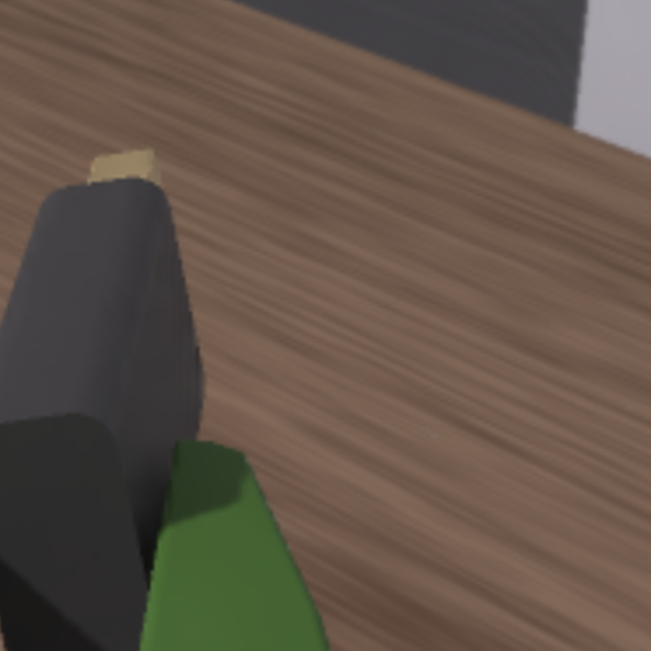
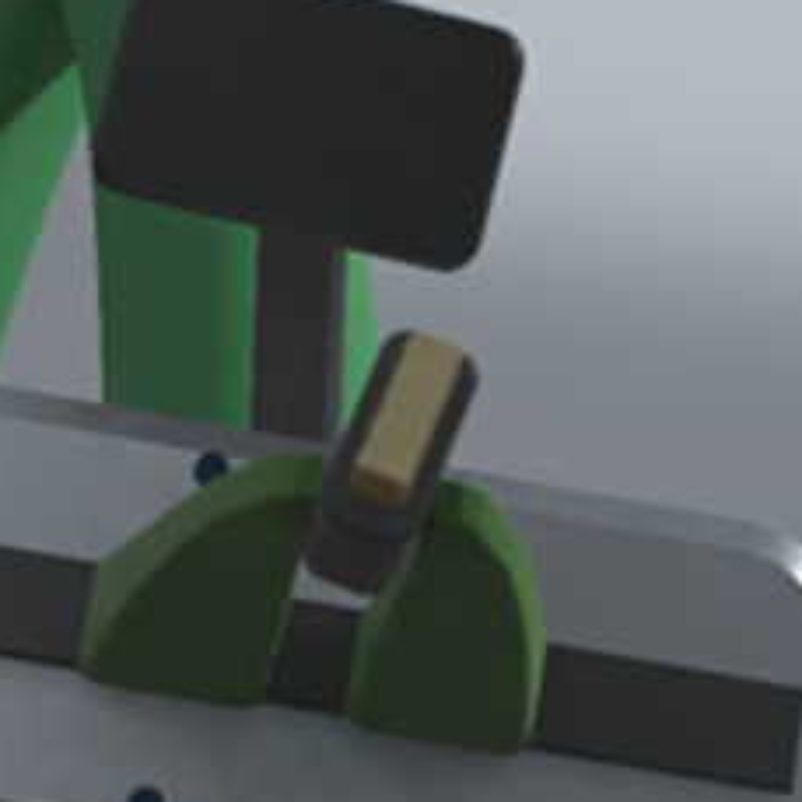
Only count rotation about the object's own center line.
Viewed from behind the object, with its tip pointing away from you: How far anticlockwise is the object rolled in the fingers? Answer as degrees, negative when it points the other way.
12
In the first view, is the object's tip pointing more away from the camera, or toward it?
away
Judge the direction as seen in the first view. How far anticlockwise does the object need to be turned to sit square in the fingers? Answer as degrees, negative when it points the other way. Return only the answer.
-12
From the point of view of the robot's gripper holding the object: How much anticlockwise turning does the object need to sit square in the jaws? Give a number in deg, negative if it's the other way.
-12
